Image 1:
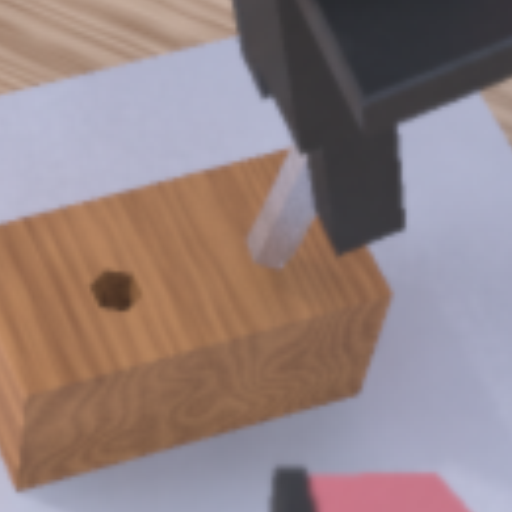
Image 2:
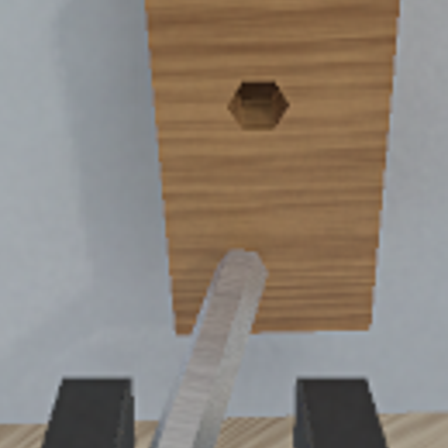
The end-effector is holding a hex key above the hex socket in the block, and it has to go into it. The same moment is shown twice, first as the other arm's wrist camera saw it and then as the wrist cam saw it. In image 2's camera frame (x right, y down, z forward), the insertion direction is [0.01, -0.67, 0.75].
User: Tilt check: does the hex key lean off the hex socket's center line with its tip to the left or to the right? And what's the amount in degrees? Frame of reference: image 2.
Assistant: Right, 13°
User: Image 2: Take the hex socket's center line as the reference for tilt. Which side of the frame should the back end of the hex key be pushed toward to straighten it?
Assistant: Right
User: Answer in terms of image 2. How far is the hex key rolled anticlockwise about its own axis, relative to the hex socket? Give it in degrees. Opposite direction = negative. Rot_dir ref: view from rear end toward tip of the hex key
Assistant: -2
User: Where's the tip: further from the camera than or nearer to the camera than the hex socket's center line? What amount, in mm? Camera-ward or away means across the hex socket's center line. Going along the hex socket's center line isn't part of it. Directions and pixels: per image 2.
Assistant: Further, 23.3 mm
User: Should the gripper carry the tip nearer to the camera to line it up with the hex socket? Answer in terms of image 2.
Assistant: Yes
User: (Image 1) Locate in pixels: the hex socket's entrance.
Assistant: x=116, y=290
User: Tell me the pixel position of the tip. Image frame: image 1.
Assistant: x=269, y=248
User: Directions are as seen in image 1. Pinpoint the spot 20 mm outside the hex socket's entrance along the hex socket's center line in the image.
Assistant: x=129, y=203
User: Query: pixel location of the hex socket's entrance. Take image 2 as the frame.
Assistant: x=258, y=106
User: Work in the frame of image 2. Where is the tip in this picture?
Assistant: x=243, y=266
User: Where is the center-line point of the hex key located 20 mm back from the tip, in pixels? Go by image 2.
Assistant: x=212, y=357
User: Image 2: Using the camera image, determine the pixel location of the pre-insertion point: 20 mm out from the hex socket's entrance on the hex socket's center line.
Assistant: x=264, y=188
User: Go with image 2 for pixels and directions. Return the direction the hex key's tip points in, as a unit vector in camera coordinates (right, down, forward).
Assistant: [0.23, -0.65, 0.73]
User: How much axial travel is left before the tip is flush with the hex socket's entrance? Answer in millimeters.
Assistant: 3.9 mm
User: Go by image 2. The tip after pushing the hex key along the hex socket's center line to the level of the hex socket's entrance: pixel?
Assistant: x=242, y=251
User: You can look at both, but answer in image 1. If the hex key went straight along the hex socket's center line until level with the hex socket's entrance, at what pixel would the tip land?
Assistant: x=265, y=264
